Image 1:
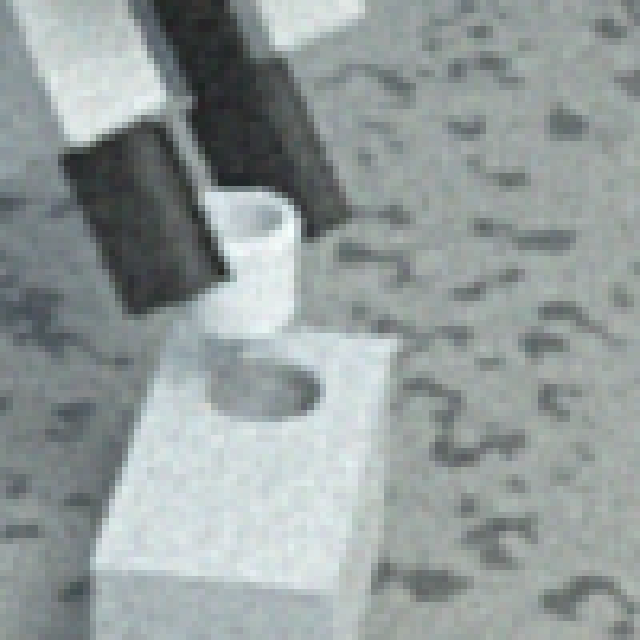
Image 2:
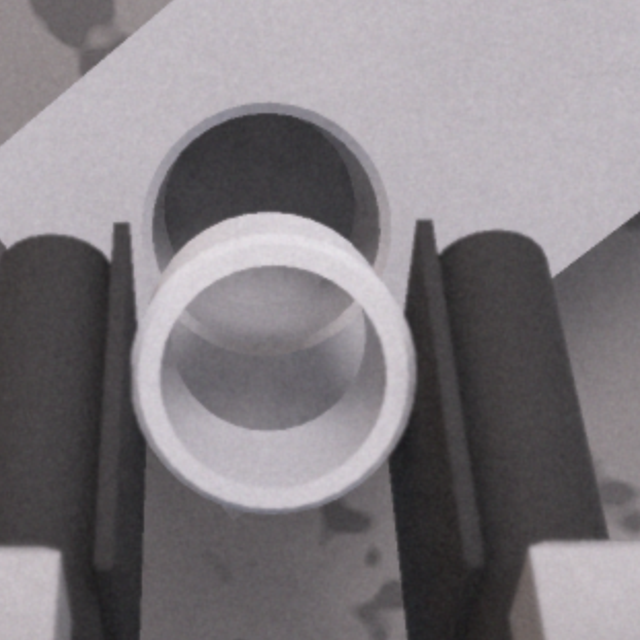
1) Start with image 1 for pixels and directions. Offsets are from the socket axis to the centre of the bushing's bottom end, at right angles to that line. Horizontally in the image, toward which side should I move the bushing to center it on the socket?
The right.

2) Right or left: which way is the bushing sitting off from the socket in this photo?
left

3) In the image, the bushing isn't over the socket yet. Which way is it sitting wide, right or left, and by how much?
Left, 4.0 mm

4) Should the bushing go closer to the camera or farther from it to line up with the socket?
Closer

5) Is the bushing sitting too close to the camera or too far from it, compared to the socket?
Too far
